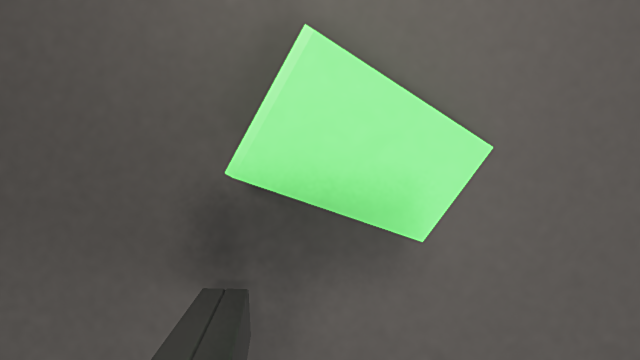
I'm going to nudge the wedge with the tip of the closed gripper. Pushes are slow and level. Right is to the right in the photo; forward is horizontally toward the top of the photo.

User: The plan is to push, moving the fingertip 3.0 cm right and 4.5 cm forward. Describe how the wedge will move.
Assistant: It slides along with almost no turn.

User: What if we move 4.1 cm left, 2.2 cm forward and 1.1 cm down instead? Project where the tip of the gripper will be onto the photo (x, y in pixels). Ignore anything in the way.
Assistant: (96, 222)

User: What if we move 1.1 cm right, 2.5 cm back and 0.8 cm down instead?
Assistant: (272, 359)
